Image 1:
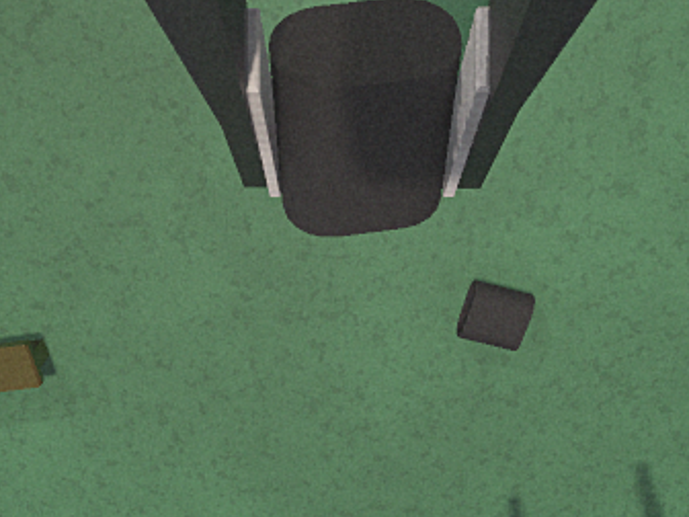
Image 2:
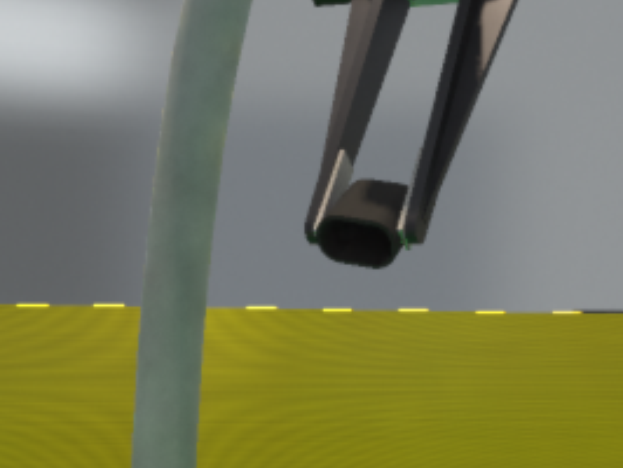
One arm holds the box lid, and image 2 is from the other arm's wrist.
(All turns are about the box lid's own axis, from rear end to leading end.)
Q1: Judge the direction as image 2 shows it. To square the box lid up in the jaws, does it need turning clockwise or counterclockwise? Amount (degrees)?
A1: Counterclockwise, 9.8 deg
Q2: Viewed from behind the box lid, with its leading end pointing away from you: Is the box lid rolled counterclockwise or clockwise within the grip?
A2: Counterclockwise
